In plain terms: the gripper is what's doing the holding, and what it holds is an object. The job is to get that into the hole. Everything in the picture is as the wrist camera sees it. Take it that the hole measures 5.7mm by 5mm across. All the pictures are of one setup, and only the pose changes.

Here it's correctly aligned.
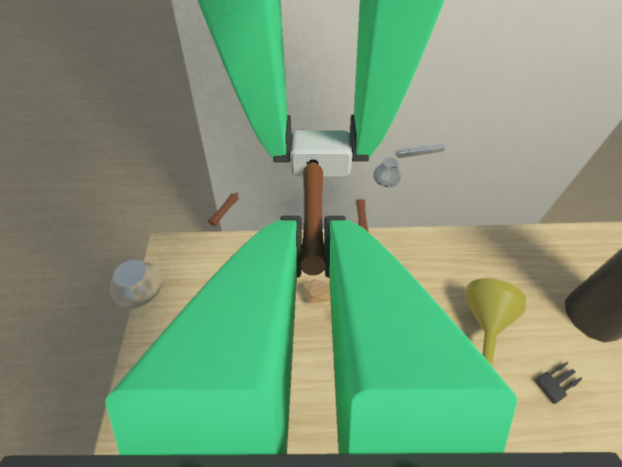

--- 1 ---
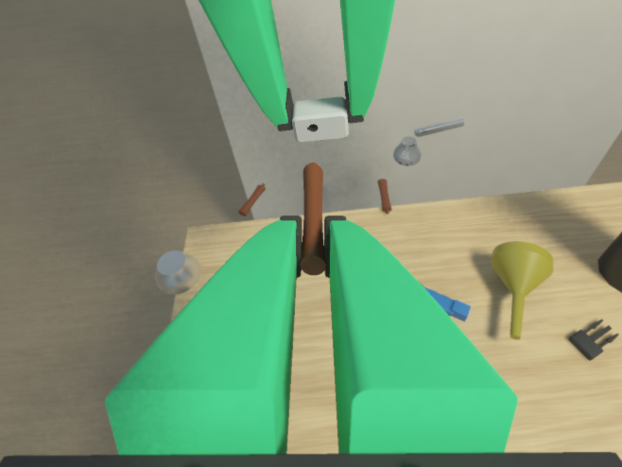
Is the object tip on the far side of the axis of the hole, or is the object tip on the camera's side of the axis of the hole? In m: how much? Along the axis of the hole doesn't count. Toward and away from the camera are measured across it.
0.0002 m to the camera's side
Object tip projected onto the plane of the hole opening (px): [313, 127]
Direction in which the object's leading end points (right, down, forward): [-0.01, -0.71, 0.71]
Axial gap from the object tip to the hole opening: 0.0297 m
